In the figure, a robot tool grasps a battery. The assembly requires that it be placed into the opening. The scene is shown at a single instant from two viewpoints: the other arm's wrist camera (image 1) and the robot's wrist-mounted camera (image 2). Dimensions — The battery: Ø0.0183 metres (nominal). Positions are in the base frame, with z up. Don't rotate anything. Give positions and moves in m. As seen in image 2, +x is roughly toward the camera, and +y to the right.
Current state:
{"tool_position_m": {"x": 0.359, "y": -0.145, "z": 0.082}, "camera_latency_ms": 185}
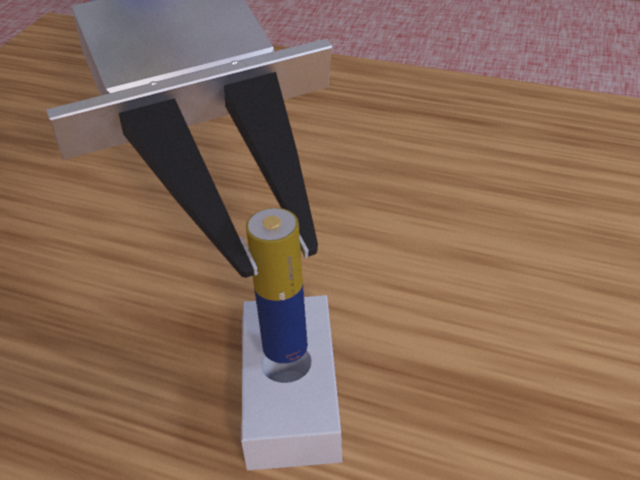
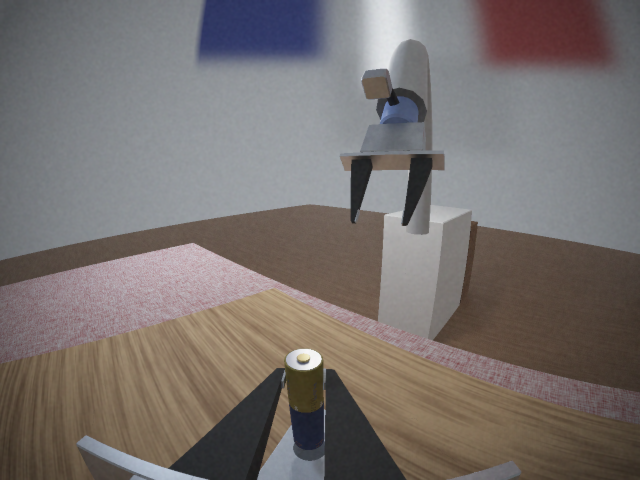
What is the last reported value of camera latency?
185 ms

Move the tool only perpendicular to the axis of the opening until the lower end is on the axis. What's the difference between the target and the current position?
{"x": 0.000, "y": 0.000, "z": 0.000}

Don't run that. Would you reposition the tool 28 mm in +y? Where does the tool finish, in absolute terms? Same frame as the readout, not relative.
{"x": 0.359, "y": -0.117, "z": 0.082}
